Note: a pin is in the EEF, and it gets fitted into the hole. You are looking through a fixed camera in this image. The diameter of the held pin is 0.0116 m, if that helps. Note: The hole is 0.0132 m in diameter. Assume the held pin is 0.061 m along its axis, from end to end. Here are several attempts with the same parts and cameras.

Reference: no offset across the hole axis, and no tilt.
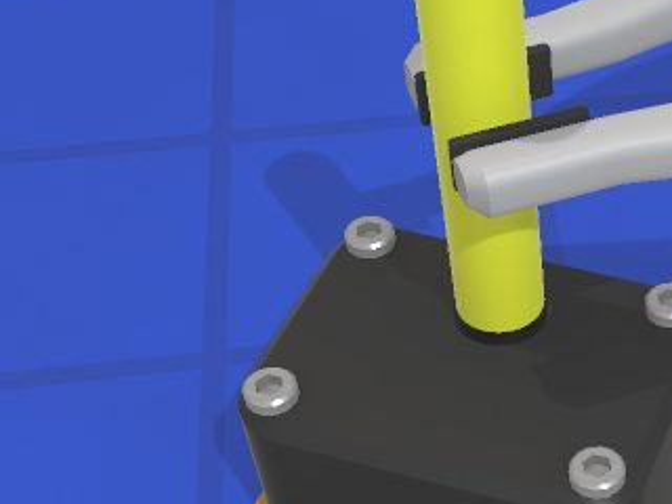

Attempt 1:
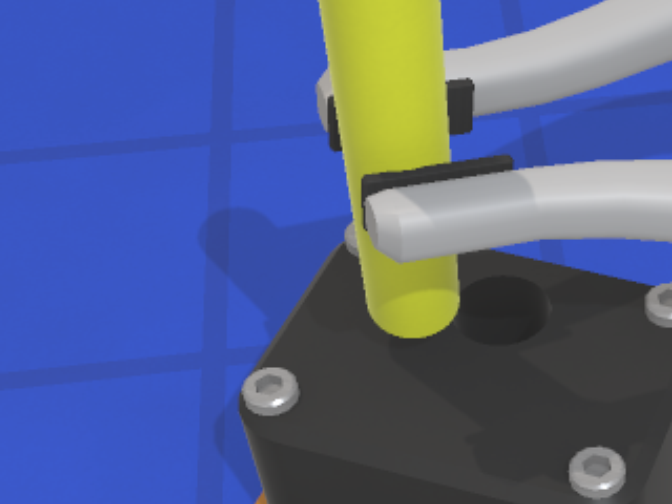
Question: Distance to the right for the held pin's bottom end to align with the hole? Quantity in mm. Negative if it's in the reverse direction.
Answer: +11

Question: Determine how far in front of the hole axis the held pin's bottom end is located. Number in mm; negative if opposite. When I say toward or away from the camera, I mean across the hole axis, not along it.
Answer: +3
